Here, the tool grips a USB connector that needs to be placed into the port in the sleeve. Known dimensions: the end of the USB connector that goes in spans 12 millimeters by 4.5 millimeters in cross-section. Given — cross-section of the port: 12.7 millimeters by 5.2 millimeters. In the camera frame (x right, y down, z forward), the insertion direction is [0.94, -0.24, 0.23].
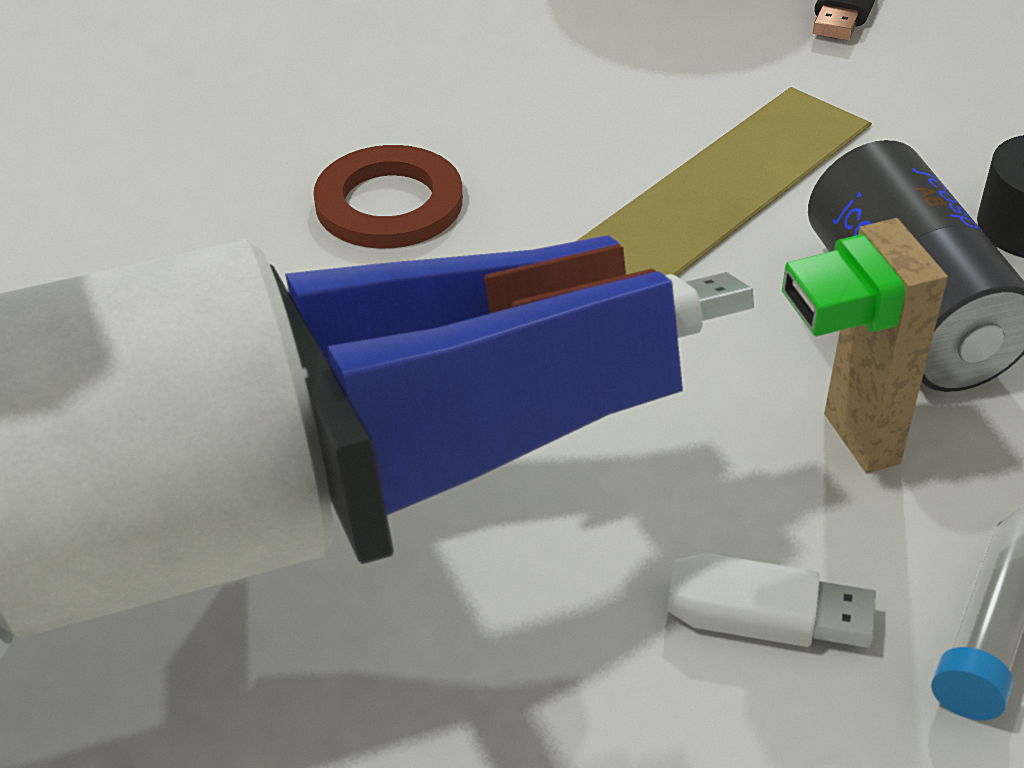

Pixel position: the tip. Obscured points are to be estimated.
(740, 289)
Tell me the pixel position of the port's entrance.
(799, 299)
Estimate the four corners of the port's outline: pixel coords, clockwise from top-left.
(787, 271), (815, 309), (812, 327), (784, 290)
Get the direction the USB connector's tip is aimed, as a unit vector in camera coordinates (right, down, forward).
[0.94, -0.24, 0.23]
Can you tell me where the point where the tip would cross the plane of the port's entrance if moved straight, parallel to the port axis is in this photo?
(804, 274)
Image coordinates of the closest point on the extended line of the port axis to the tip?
(737, 315)
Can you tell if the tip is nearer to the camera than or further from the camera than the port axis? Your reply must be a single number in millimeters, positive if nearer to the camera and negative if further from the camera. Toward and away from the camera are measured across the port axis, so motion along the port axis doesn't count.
5.2
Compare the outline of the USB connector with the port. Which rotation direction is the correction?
Clockwise
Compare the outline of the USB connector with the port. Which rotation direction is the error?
Counterclockwise
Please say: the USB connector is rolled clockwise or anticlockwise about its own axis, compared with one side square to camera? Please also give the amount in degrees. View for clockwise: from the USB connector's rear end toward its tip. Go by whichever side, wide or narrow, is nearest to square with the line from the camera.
22.4° clockwise
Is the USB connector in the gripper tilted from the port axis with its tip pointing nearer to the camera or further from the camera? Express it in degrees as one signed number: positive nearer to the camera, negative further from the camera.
-0.3
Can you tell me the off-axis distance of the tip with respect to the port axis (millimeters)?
7.1
